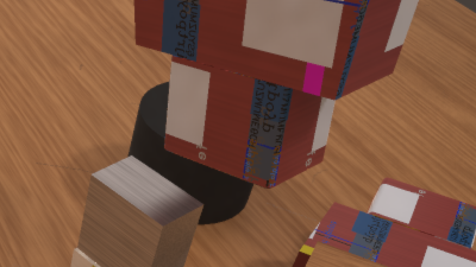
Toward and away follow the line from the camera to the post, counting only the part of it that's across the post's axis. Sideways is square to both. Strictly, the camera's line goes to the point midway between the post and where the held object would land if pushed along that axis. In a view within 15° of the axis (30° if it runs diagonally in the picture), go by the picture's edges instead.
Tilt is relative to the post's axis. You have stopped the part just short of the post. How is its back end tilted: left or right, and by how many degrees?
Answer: Left, 9°

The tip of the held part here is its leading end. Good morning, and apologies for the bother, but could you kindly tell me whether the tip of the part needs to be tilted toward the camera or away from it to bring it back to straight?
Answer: Away

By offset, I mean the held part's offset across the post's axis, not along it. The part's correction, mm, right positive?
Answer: -19.3 mm
